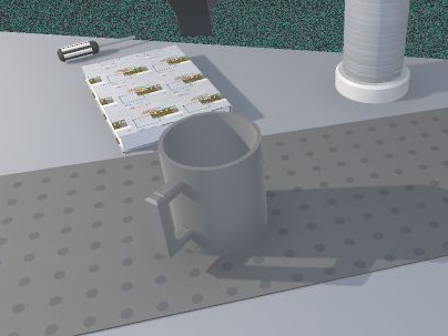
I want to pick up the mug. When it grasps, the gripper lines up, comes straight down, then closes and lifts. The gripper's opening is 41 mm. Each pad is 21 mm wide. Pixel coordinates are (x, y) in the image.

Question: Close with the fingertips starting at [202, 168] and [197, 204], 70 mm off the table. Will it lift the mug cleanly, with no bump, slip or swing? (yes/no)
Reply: yes
